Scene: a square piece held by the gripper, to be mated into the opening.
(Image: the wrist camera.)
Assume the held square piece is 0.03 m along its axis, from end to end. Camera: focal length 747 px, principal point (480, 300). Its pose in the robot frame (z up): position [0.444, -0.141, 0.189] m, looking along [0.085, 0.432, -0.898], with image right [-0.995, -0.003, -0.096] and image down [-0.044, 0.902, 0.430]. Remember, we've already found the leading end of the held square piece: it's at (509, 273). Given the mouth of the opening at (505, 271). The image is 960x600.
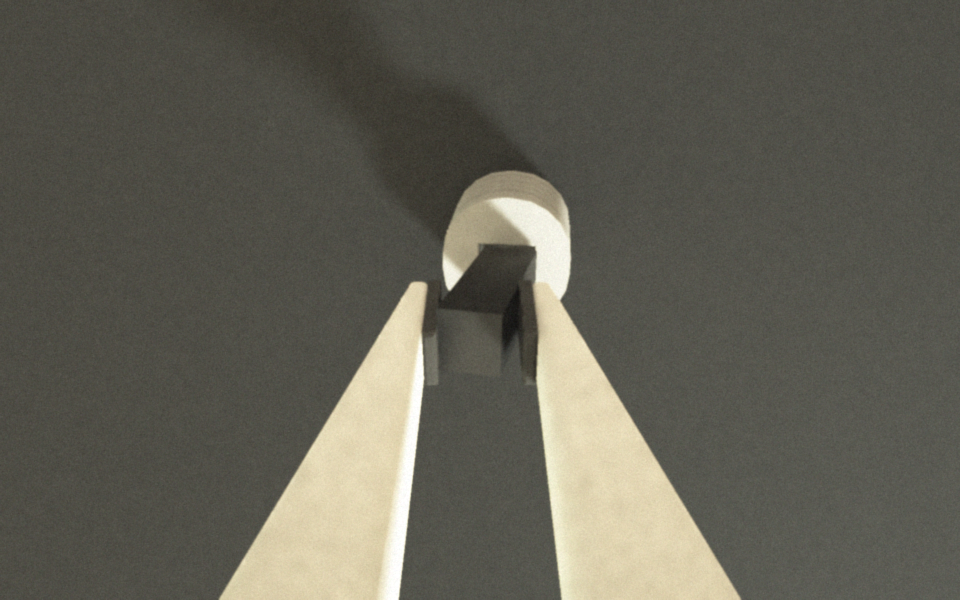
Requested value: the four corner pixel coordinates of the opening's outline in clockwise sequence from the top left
(478, 244), (534, 246), (532, 297), (478, 295)

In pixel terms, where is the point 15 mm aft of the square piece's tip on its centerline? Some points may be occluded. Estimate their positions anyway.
(491, 304)

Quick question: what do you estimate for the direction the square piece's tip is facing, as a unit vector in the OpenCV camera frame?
[0.22, -0.33, 0.92]

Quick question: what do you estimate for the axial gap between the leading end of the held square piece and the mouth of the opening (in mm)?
1.1 mm

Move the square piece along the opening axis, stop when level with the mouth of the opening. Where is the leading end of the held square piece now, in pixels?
(510, 271)

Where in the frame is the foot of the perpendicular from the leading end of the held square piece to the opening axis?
(505, 273)

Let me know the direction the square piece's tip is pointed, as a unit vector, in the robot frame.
[-0.13, 0.09, -0.99]

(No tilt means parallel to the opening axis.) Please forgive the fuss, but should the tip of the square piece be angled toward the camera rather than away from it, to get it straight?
Yes

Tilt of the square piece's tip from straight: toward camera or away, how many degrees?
Away, 4°

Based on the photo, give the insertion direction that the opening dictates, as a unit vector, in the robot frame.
[0.00, 0.00, -1.00]

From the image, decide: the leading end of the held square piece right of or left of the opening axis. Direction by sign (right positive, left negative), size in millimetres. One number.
0.7

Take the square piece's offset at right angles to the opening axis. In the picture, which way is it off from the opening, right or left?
right

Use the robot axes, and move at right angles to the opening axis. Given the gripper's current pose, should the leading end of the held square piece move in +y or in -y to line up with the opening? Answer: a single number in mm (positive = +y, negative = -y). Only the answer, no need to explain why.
0.0

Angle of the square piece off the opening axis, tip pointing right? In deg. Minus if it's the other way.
8

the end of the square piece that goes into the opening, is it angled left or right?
right
